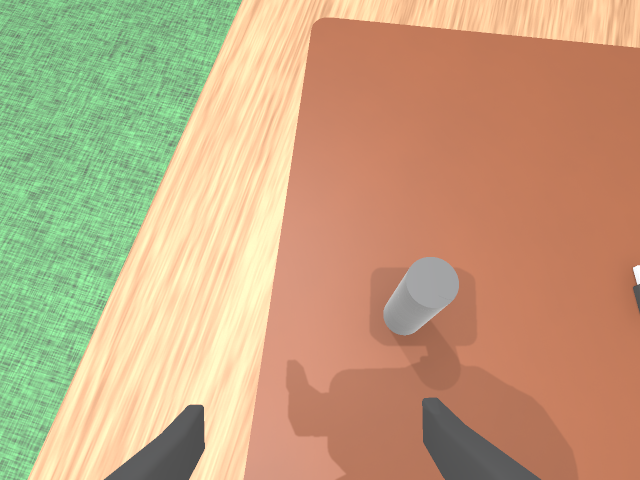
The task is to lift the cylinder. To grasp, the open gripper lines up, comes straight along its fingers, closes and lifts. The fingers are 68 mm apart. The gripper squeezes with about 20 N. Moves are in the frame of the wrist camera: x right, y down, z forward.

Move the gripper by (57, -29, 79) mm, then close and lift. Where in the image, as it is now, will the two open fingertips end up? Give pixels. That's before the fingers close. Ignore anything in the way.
(365, 301) and (508, 298)

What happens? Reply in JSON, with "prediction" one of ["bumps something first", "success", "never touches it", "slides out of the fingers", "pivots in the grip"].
{"prediction": "success"}
